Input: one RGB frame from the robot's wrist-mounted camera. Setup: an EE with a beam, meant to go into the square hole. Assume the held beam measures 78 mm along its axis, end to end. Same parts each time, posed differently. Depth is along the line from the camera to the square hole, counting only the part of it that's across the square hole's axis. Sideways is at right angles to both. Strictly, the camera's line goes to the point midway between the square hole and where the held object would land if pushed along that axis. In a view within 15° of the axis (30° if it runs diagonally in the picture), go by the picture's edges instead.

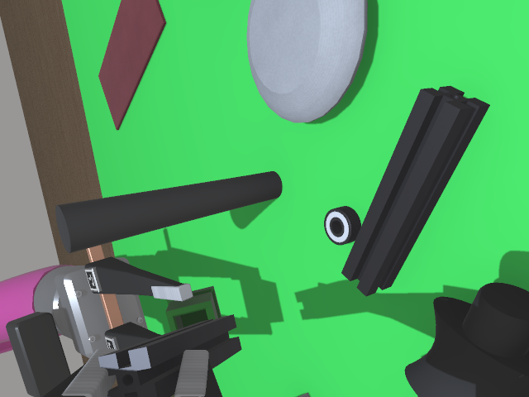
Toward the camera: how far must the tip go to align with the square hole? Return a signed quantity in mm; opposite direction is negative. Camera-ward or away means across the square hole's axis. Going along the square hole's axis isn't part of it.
-7
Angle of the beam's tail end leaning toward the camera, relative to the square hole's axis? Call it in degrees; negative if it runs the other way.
7
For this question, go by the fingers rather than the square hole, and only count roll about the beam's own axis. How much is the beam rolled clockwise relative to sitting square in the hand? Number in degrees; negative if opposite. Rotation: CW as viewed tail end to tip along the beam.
-14
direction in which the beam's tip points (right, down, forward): [0.32, 0.00, 0.95]

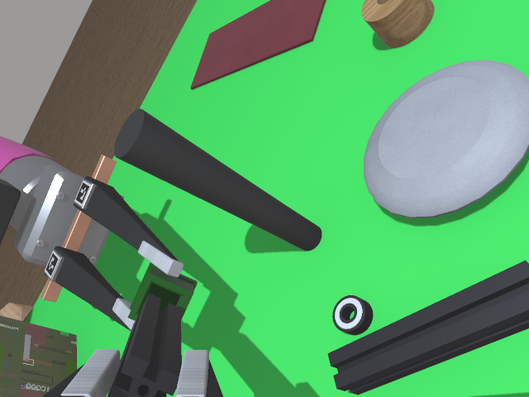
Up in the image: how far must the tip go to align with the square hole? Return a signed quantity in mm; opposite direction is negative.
2
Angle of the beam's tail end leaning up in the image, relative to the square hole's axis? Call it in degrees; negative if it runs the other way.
-1
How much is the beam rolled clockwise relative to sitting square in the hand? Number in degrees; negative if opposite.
27
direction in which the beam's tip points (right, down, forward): [-0.08, -0.14, 0.99]

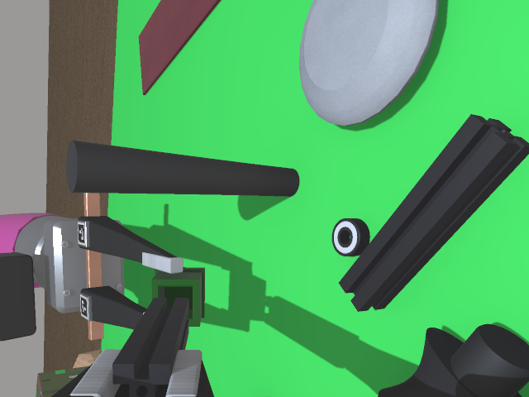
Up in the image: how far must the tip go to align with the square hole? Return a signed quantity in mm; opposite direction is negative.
0
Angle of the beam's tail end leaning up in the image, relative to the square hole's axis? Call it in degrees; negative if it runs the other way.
0
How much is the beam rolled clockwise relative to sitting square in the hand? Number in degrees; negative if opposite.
0
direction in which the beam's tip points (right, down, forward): [0.00, -0.14, 0.99]

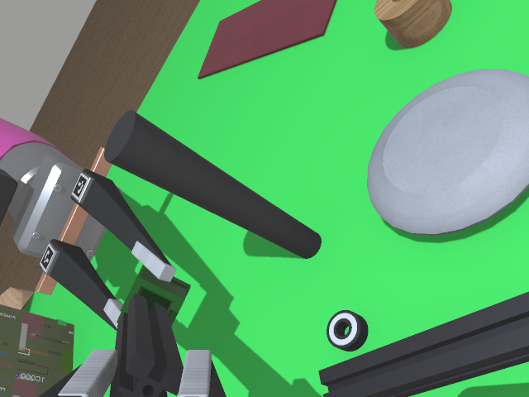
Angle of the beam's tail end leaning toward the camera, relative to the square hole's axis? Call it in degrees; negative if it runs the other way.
4
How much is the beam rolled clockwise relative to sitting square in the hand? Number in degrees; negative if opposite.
29
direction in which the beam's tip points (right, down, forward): [-0.18, -0.14, 0.97]

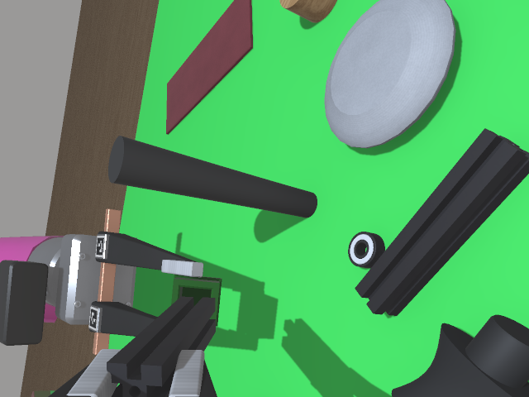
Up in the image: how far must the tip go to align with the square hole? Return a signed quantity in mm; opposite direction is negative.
2
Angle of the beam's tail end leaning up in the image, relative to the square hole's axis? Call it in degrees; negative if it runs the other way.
-9
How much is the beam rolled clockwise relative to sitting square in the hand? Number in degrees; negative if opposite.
-1
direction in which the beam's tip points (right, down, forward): [0.17, -0.15, 0.97]

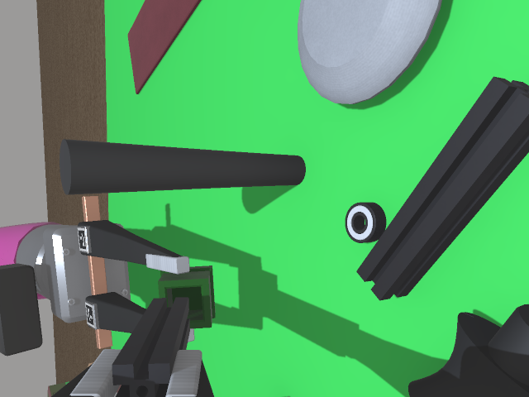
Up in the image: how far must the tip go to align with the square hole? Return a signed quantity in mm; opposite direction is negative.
2
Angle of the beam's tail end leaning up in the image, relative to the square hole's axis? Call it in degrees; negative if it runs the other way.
0
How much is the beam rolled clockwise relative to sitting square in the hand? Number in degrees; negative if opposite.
-2
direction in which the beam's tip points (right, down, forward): [0.00, -0.15, 0.99]

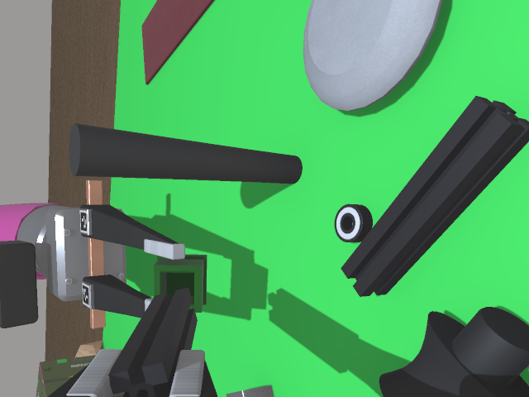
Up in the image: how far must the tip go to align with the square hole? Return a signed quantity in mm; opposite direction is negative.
3
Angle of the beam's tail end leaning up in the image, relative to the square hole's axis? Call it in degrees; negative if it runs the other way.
-2
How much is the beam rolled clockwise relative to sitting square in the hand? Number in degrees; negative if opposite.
-15
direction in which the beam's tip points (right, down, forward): [0.02, -0.20, 0.98]

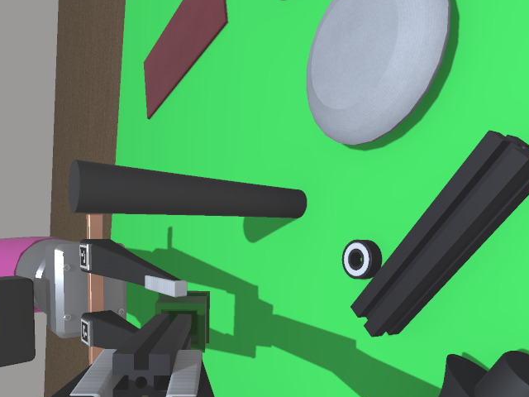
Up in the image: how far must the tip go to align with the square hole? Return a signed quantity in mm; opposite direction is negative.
-1
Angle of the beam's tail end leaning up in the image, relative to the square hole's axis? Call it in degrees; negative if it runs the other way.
4
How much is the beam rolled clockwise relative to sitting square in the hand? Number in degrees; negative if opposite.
0
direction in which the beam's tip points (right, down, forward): [0.01, -0.02, 1.00]
